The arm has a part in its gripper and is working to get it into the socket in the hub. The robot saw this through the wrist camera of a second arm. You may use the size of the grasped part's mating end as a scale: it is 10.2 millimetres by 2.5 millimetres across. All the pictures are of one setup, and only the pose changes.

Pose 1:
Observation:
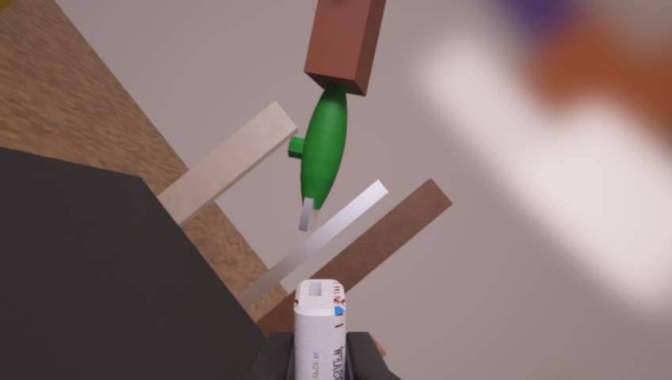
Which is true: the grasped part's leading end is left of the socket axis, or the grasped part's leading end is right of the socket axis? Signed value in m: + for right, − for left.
-0.0024
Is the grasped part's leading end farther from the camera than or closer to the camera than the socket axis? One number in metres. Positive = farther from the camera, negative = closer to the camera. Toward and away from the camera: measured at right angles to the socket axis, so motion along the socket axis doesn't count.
-0.0020
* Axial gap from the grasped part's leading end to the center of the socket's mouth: 0.0191 m

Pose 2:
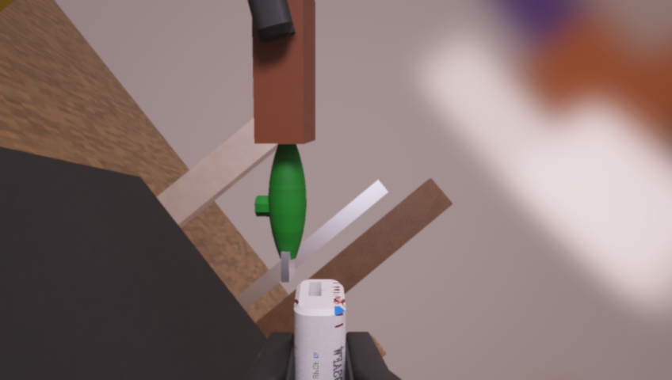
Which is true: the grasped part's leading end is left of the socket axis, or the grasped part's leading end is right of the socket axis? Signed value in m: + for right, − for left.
-0.0083
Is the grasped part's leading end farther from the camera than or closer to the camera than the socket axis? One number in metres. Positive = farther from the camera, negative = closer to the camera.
0.0070
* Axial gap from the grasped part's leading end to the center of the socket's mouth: 0.0014 m
